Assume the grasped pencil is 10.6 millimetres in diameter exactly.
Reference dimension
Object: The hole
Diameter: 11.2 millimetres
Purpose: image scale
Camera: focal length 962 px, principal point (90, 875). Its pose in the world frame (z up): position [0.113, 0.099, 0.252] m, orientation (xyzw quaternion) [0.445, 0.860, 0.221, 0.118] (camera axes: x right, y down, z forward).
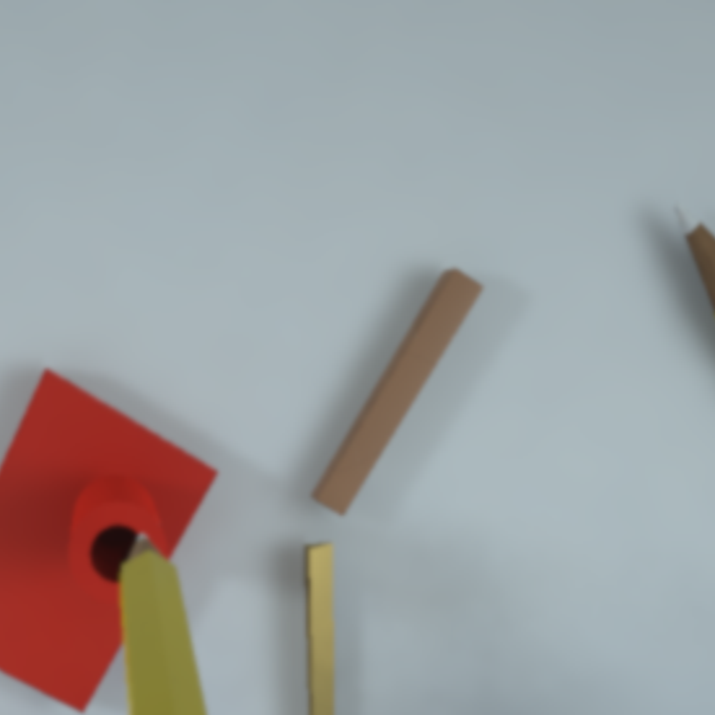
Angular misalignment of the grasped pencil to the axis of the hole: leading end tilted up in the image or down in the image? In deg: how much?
up, 8 degrees
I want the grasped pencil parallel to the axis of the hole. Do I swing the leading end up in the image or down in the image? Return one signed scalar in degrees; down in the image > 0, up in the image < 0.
+8
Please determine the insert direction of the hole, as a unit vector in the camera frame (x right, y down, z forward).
[0.01, -0.49, 0.87]
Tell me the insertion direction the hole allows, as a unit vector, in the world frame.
[0.00, 0.00, -1.00]
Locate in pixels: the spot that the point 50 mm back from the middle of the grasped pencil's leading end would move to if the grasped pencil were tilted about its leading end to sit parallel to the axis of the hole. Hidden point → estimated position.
(155, 598)
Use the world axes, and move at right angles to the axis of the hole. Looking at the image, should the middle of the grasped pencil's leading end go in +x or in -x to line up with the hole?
+x
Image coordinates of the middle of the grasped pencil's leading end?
(141, 536)
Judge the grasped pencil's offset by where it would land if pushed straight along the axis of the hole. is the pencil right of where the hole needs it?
yes
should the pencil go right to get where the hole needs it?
no
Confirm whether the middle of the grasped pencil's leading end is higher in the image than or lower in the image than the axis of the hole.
higher
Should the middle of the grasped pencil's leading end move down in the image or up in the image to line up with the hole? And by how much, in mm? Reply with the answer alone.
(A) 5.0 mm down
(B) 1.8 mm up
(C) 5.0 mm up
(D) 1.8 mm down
A
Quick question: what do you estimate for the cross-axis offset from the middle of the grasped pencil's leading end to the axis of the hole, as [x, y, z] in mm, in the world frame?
[6.5, -0.6, 0.0]
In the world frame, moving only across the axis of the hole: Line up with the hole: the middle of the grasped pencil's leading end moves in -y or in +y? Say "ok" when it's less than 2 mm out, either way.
ok
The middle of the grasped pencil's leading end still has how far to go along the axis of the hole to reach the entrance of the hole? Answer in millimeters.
Unclear when looking along the axis: probably 0 to 16 mm. A side view would settle it.
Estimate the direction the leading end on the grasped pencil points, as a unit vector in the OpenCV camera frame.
[0.00, -0.60, 0.80]
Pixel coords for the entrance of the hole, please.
(117, 554)
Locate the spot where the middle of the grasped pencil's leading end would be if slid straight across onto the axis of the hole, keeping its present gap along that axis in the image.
(118, 563)
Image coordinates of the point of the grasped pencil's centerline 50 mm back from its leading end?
(156, 644)
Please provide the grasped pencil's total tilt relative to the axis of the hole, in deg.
8 degrees
